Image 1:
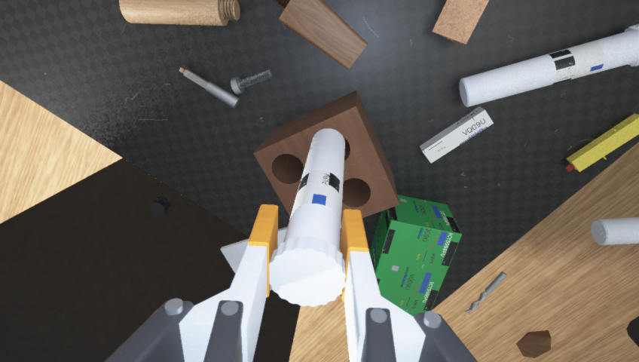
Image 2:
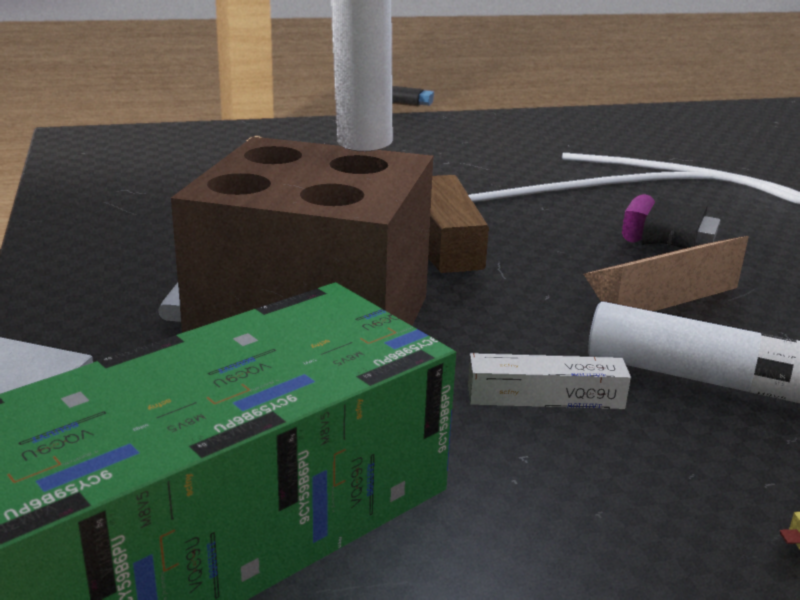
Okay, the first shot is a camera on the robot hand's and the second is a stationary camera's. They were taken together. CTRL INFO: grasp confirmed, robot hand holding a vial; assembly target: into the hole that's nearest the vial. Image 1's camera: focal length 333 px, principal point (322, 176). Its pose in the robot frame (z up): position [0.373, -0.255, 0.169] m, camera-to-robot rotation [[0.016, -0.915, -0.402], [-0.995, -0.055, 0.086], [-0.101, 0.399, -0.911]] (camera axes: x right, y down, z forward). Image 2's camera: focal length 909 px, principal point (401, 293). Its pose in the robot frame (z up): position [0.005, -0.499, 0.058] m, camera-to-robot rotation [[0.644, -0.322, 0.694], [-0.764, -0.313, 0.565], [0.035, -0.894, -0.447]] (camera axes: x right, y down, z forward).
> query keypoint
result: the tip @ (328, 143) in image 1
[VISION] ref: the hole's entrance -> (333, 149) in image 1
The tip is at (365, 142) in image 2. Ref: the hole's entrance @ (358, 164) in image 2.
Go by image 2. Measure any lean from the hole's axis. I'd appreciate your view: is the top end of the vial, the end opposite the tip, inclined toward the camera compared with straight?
Yes
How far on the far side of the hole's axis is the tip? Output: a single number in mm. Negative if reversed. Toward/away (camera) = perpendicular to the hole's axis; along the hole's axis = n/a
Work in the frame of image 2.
7.4
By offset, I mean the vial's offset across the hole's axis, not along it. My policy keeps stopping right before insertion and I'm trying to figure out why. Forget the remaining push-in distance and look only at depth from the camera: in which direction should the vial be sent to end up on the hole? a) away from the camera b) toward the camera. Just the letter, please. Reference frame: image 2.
b
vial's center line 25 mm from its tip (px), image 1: (326, 158)
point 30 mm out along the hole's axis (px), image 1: (330, 164)
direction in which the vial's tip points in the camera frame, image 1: [0.08, -0.48, 0.88]
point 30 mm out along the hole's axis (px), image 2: (359, 97)
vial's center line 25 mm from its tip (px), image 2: (363, 87)
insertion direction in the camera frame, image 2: [-0.04, 0.89, 0.45]
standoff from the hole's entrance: 7.9 mm
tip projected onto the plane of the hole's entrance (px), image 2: (364, 159)
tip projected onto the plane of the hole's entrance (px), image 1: (329, 140)
